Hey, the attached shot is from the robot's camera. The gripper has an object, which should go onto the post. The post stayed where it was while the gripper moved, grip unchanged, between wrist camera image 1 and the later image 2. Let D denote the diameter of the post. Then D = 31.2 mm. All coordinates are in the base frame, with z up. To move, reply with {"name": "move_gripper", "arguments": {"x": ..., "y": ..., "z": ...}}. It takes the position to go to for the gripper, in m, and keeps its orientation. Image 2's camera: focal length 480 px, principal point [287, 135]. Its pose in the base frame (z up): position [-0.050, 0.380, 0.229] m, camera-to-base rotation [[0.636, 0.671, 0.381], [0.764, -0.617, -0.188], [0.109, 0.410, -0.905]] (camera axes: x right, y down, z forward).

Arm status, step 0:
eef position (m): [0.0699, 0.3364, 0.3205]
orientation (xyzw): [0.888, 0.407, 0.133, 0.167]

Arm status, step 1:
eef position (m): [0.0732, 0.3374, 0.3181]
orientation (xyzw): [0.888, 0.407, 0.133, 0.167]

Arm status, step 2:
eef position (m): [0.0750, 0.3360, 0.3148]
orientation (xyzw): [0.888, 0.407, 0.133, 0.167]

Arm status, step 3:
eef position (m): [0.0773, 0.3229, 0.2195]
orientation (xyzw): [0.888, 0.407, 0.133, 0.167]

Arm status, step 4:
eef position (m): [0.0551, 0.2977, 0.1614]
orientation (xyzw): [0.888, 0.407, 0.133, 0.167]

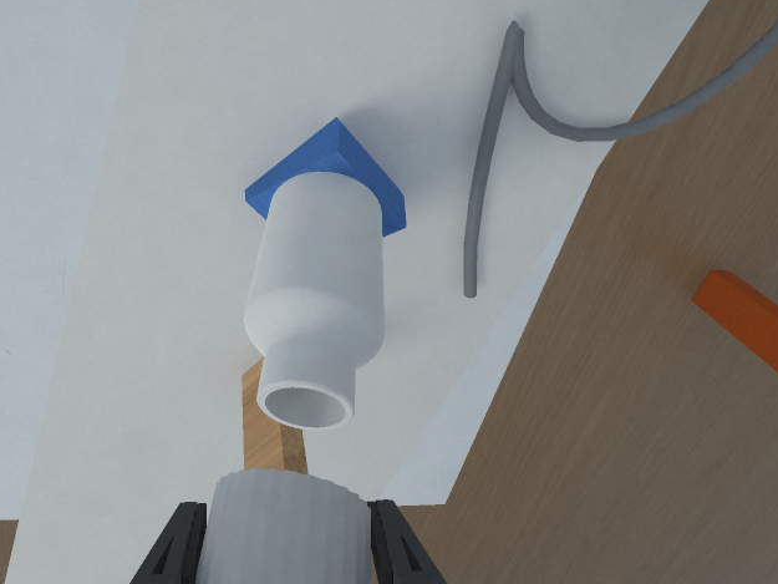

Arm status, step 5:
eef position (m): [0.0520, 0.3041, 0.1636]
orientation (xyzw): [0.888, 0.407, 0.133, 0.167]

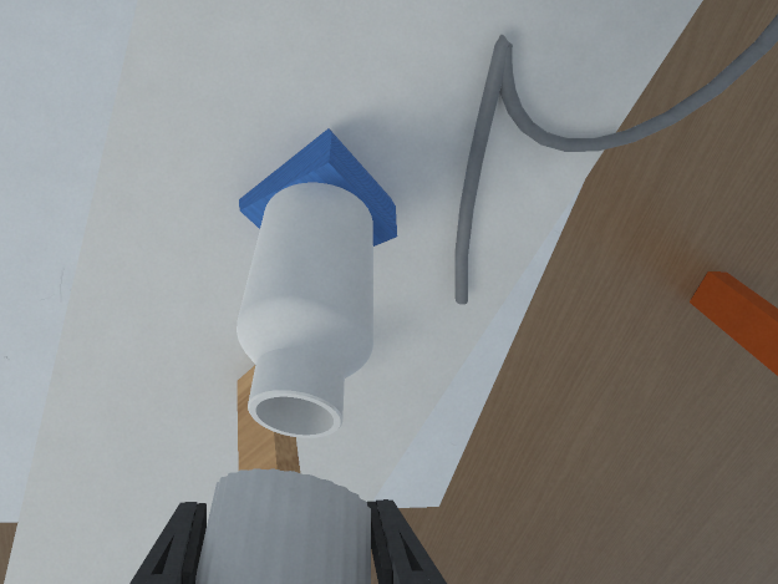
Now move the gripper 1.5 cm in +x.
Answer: {"name": "move_gripper", "arguments": {"x": 0.0670, "y": 0.3041, "z": 0.1636}}
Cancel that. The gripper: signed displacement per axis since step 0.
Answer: [-0.0179, -0.0323, -0.1569]
